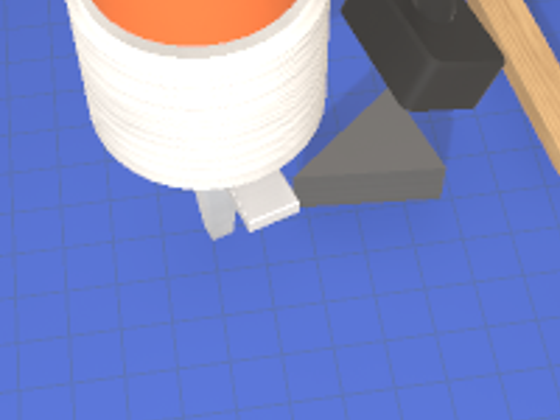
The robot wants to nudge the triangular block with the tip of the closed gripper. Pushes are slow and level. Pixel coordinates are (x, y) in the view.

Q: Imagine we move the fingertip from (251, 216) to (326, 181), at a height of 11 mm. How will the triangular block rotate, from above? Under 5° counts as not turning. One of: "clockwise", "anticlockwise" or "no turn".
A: no turn
